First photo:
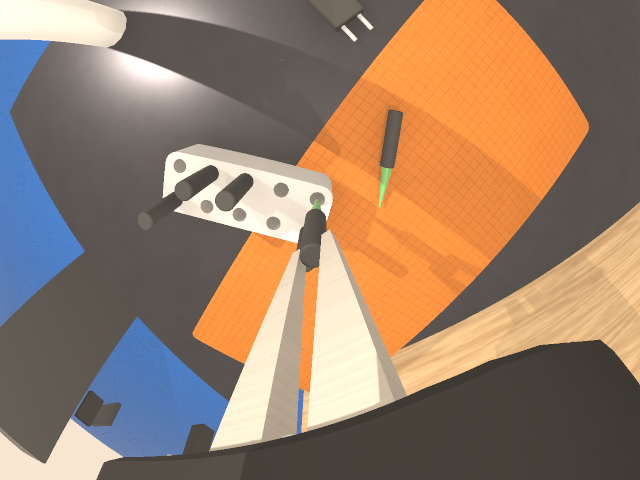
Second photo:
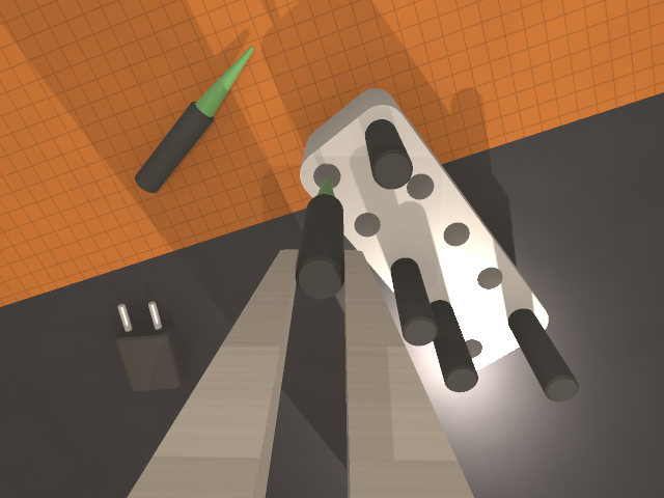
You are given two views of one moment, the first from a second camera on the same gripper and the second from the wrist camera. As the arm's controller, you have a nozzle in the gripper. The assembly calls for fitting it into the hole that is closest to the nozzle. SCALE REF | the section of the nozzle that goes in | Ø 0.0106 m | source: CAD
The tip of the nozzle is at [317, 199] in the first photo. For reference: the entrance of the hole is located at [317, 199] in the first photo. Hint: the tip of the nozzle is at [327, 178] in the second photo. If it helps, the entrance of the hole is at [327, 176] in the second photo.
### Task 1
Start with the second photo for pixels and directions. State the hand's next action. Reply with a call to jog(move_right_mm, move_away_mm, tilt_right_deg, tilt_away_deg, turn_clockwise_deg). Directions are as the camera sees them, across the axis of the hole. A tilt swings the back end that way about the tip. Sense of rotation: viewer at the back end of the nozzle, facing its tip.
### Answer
jog(-0.1, -0.3, 0, 0, 0)
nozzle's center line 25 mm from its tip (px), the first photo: [316, 210]
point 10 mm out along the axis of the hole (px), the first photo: [317, 203]
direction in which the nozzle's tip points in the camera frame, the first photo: [0.01, -0.43, 0.90]
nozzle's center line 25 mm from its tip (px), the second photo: [325, 197]
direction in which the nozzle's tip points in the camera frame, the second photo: [0.01, -0.43, 0.91]
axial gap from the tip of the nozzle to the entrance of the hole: 2 mm
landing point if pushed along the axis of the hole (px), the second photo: [327, 177]
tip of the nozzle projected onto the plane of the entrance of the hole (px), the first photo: [317, 199]
